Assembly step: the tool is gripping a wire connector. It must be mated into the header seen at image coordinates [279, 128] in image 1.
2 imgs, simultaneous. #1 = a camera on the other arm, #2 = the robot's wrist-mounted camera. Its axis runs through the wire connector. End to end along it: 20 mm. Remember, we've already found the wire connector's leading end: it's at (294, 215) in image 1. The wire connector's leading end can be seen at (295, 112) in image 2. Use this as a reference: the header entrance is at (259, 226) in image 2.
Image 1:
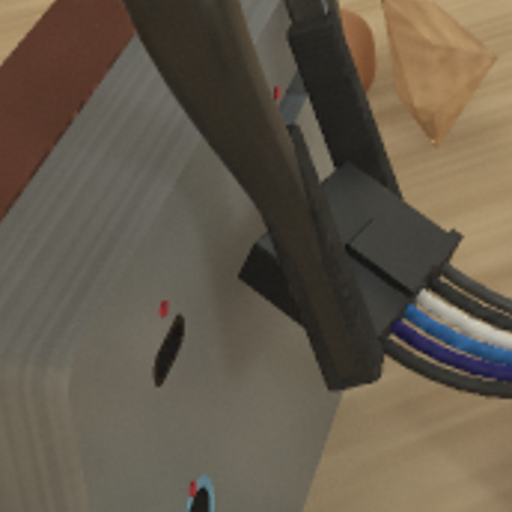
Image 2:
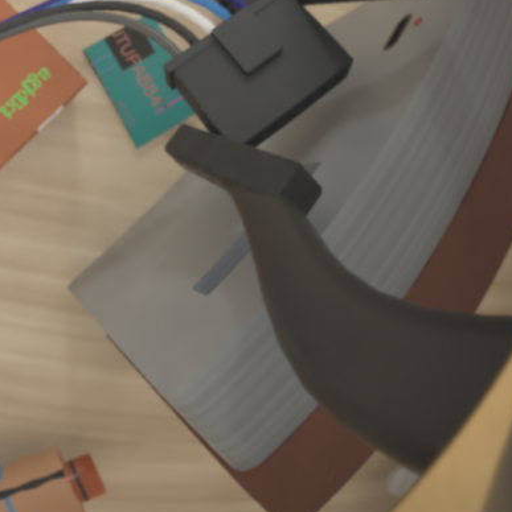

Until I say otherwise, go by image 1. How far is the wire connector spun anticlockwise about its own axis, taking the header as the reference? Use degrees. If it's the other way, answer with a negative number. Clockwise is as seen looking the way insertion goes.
-8
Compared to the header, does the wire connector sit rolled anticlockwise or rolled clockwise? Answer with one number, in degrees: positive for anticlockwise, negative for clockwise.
-8
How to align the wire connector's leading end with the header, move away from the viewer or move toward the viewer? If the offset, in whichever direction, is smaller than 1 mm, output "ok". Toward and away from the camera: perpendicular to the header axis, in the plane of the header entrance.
away
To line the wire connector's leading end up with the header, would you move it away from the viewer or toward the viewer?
away
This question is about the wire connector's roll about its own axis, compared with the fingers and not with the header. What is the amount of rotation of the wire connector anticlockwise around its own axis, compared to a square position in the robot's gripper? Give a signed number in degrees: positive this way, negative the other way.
8
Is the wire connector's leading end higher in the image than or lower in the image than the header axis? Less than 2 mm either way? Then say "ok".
lower
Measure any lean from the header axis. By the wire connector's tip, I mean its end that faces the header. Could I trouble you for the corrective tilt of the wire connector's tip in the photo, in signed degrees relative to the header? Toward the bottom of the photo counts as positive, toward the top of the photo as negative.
+30°
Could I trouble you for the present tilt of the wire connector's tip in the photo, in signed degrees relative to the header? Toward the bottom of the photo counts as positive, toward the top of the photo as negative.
-30°
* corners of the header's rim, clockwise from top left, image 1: (302, 58), (307, 96), (254, 205), (249, 163)
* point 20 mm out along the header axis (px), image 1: (405, 137)
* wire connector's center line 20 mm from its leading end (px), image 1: (409, 300)
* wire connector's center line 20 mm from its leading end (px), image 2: (229, 33)
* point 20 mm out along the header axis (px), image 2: (183, 137)
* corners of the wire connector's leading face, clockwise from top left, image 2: (233, 151), (355, 58), (347, 77), (231, 165)
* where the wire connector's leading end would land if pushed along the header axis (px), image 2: (321, 144)
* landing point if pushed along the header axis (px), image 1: (243, 210)
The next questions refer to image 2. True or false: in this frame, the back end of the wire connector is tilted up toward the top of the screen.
True
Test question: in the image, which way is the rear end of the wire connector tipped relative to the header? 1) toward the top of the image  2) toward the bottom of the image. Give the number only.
1
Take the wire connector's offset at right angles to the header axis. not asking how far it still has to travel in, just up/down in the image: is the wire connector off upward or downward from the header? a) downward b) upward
b
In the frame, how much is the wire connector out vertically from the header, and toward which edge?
16.7 mm, toward the top edge
